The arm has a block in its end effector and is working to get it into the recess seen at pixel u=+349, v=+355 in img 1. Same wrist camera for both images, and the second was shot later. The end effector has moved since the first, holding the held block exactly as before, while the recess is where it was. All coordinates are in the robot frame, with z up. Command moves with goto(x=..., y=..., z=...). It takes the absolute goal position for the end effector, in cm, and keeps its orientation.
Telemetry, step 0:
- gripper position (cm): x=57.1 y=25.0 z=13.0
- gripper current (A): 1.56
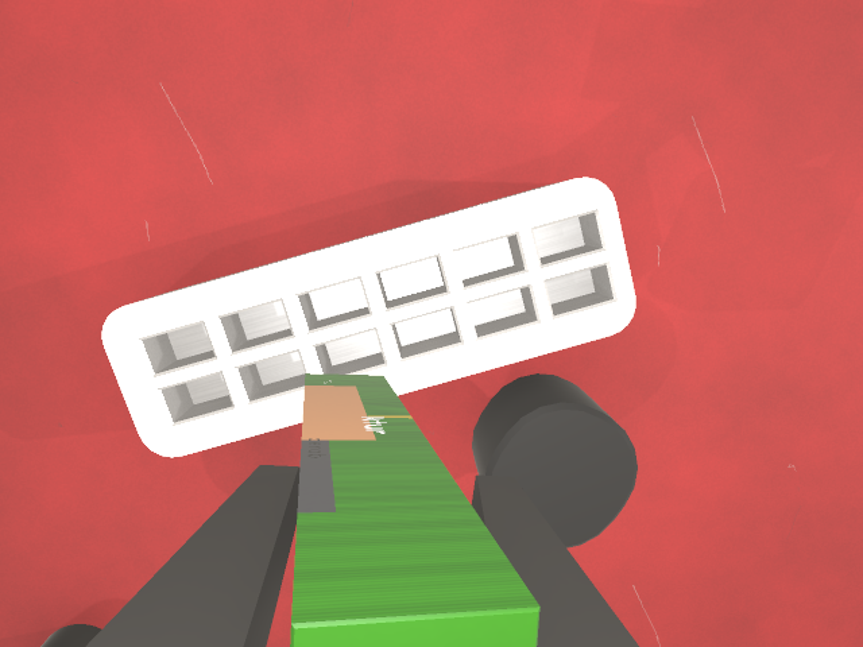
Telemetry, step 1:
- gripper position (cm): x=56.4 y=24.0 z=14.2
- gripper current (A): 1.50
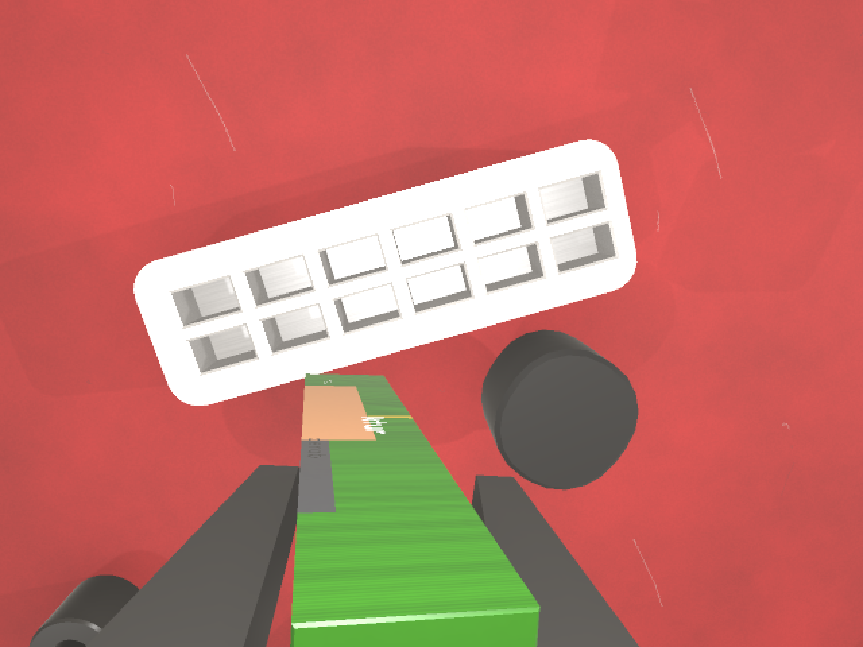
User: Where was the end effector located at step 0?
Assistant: x=57.1 y=25.0 z=13.0
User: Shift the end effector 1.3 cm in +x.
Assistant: goto(x=57.7, y=24.0, z=14.2)
